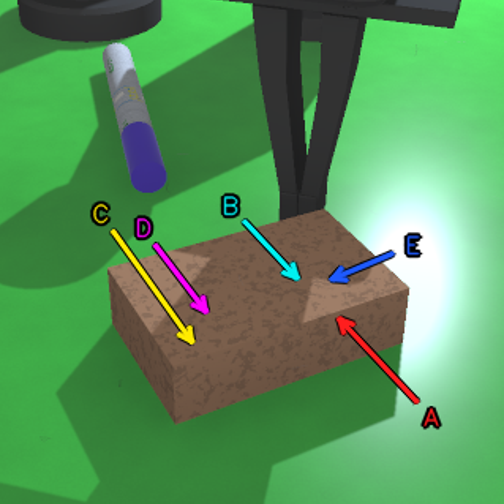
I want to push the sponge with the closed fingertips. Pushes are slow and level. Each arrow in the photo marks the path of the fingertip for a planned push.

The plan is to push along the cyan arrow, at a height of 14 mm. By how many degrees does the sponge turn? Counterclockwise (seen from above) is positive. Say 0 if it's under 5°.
-28
